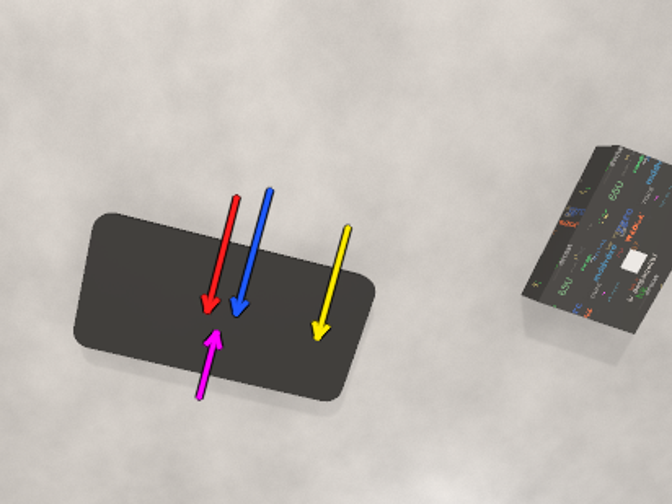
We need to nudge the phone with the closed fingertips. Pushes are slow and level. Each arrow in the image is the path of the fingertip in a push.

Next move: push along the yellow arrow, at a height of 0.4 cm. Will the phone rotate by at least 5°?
Yes
